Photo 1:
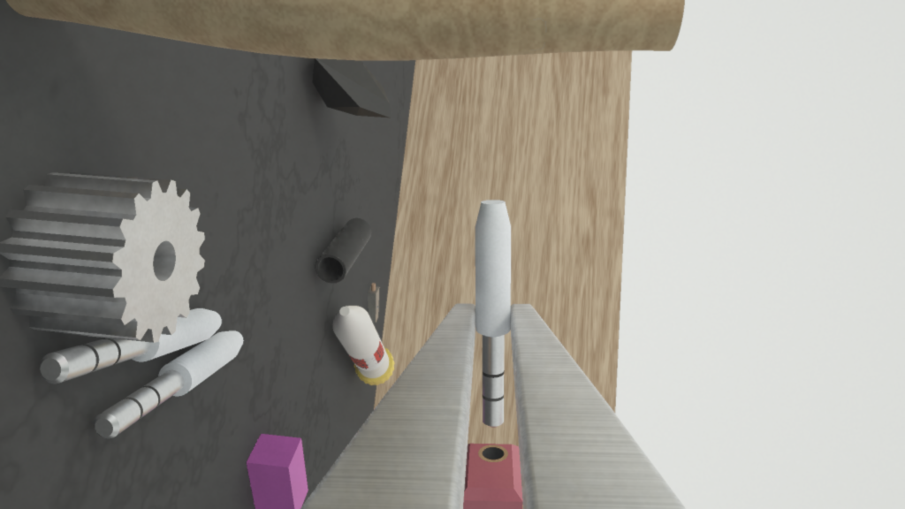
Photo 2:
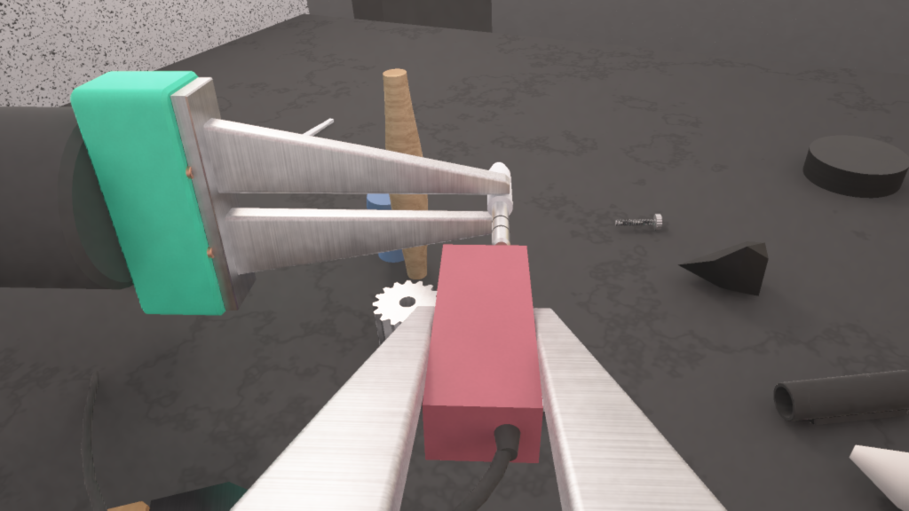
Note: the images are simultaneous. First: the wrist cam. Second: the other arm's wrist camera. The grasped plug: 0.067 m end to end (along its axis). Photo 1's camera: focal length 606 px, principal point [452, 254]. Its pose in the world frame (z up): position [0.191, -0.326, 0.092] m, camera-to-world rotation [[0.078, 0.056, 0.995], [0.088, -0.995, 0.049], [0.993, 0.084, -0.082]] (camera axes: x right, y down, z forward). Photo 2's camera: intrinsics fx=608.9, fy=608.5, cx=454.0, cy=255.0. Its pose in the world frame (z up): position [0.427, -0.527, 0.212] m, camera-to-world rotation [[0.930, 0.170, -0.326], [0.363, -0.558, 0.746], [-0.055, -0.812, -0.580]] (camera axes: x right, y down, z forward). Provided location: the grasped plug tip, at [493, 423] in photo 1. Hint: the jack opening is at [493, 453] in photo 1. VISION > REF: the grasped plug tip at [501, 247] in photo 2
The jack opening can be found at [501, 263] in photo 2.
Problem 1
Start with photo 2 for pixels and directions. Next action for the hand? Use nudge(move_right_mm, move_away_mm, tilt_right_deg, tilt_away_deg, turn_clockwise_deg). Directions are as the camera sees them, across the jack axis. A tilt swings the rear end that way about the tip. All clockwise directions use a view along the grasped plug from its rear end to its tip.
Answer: nudge(0.0, 0.0, 0, 0, 0)
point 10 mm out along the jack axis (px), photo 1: [493, 423]
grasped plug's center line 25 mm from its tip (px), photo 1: [492, 345]
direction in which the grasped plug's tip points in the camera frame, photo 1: [0.02, 0.96, 0.27]
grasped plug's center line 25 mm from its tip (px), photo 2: [500, 213]
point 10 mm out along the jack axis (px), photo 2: [501, 247]
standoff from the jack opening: 10 mm
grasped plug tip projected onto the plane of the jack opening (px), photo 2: [501, 263]
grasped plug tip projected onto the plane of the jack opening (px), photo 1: [493, 453]
